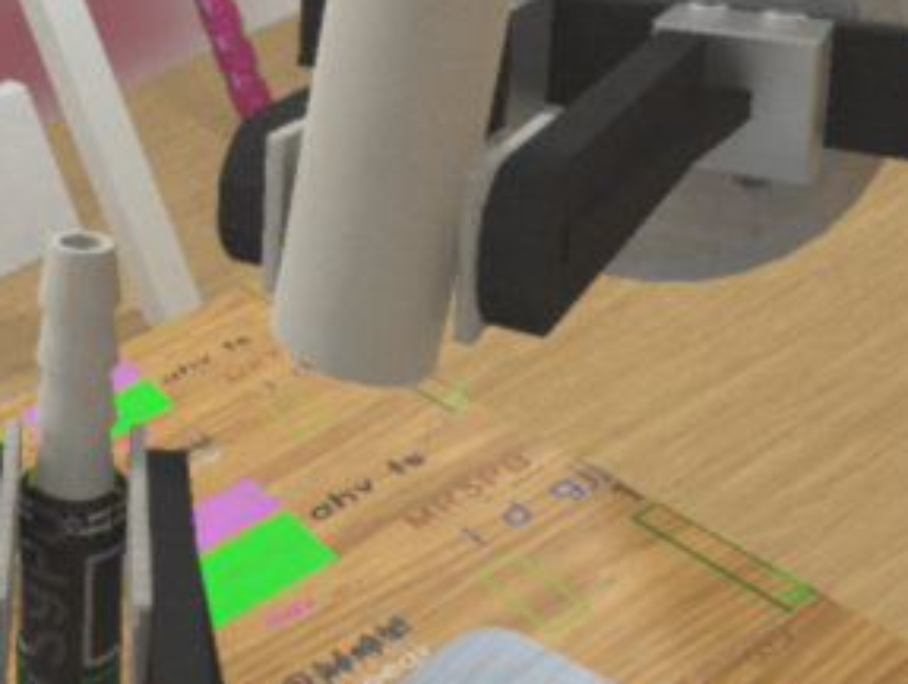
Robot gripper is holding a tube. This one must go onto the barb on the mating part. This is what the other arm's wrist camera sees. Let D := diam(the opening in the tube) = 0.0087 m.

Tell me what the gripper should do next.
Swing the tube's rear end 7° left and 3° to the far side, pivoting on its leading end. Shift the tube 23.9 mm left and 22.7 mm to the far side. Then guide it straight on.

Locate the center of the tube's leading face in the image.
[353, 344]

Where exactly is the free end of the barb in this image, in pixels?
[81, 242]

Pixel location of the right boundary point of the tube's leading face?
[437, 360]

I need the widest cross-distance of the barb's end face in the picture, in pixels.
66 px

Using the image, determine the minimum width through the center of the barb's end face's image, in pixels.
23 px

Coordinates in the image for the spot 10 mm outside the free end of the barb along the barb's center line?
[84, 142]

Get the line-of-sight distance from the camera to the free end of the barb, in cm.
13.4 cm

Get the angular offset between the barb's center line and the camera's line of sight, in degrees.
70°

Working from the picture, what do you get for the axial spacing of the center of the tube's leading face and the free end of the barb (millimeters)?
1.4 mm

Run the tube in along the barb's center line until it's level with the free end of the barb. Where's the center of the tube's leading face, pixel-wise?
[352, 362]

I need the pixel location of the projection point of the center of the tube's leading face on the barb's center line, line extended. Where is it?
[81, 228]
